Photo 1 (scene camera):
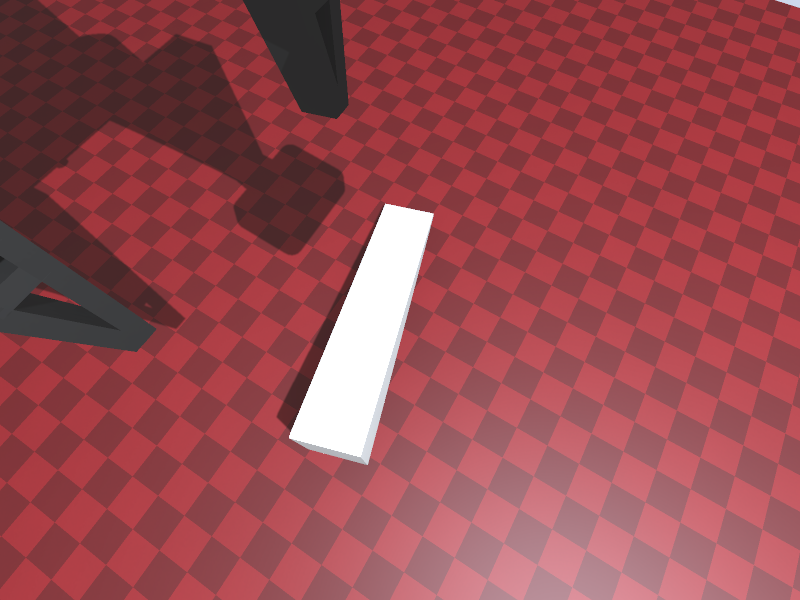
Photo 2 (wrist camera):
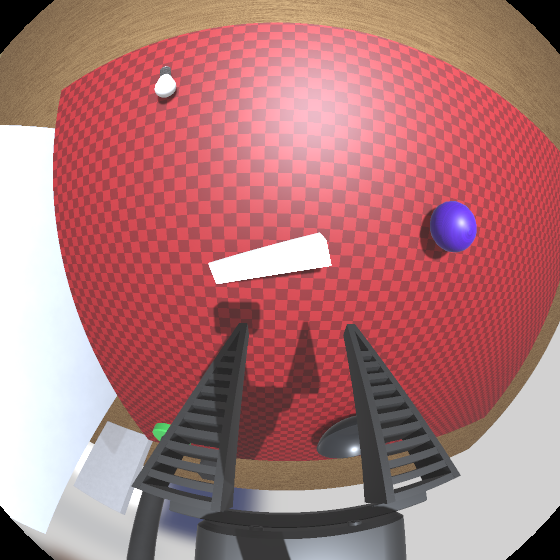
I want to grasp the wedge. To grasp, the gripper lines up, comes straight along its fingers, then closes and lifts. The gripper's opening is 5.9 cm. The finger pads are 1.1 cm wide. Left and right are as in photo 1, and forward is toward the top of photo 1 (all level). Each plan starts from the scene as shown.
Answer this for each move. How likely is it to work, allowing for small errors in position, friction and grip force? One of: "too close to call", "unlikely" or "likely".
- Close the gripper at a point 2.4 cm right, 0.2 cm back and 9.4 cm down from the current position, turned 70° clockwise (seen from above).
likely
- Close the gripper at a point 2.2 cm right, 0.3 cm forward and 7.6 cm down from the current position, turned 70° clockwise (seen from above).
unlikely
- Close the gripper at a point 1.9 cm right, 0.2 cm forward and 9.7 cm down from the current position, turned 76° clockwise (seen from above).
likely
